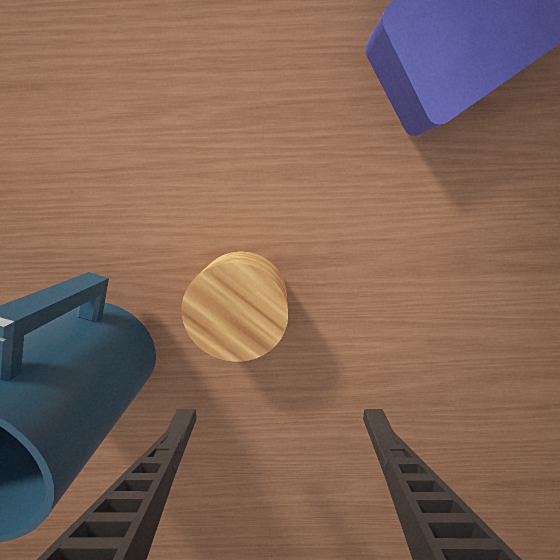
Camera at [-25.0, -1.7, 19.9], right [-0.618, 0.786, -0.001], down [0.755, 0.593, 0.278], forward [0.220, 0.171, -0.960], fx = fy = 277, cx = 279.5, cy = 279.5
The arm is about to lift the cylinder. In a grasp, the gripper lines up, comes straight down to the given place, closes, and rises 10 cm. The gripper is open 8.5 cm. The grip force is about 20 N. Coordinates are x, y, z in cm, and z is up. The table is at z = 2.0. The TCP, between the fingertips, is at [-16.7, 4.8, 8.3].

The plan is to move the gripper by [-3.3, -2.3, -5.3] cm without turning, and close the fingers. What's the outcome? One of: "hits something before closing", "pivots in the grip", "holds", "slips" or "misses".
hits something before closing

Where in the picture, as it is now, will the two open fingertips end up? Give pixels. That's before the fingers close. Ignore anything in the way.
[218, 303] and [348, 303]
